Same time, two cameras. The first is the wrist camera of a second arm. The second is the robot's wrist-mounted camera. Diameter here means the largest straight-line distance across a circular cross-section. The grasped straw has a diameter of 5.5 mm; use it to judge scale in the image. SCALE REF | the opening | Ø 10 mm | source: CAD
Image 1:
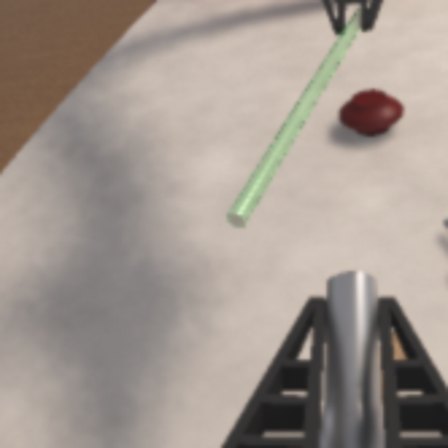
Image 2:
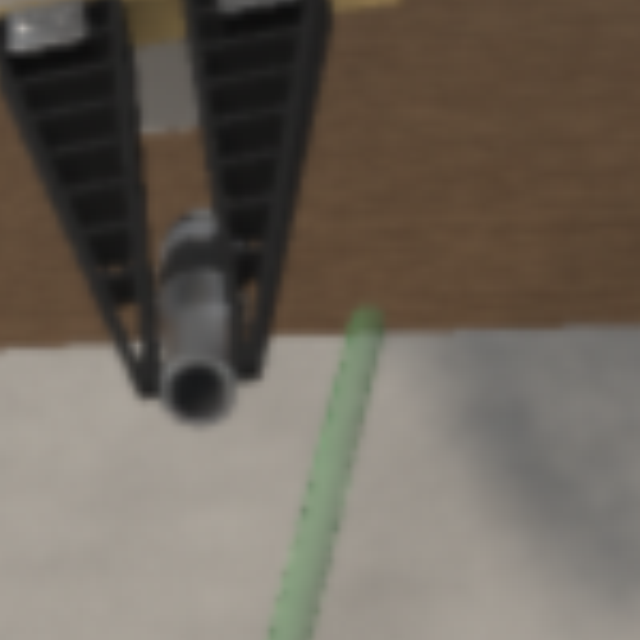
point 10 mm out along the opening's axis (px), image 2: (197, 410)
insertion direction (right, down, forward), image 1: [0.00, 0.80, -0.60]
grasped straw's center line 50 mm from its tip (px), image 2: (320, 516)
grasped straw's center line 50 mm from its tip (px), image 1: (297, 118)
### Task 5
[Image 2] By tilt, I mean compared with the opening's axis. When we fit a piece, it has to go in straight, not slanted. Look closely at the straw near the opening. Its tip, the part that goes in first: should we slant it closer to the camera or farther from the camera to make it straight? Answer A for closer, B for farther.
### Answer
B
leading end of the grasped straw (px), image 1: (236, 220)
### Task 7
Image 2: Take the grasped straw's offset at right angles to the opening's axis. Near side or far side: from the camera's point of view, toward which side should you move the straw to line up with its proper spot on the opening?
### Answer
Far side
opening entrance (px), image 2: (197, 392)
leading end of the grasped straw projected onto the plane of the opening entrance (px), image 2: (362, 301)
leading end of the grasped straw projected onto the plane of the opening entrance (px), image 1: (231, 261)
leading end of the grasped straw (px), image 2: (368, 320)
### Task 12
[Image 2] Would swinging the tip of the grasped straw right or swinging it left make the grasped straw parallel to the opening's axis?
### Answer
left
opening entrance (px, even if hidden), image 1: (352, 282)
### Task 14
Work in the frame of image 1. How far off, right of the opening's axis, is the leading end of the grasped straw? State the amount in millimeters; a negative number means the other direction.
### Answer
-31.0
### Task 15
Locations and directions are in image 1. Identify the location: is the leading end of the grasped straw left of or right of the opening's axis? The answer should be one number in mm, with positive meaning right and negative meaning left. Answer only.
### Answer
-31.0
